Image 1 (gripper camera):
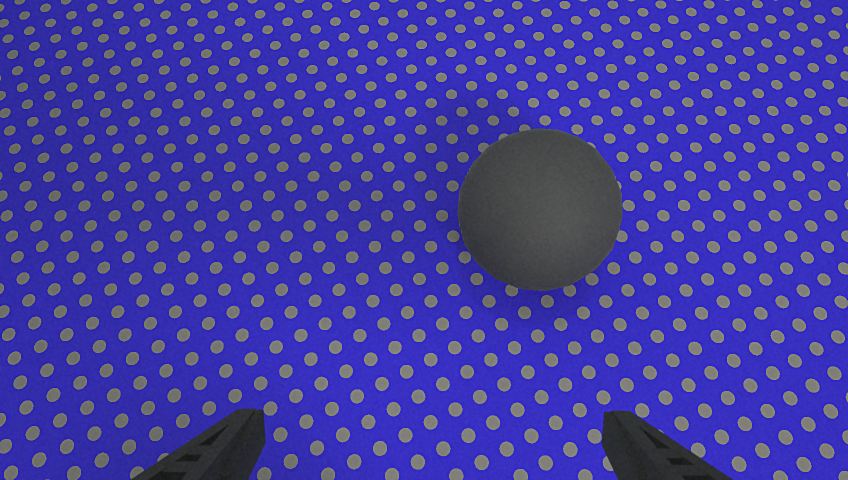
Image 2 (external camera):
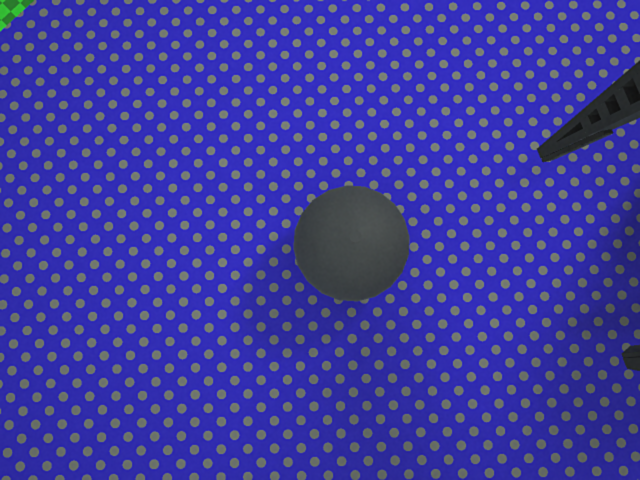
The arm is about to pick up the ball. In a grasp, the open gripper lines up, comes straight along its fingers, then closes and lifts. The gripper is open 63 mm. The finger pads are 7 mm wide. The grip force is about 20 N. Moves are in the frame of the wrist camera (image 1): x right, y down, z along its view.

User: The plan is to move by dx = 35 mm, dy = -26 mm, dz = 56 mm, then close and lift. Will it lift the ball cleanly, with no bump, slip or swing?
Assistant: No

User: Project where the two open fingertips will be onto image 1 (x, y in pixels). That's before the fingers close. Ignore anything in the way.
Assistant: (441, 270) and (666, 271)

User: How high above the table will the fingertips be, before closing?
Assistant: 26 mm
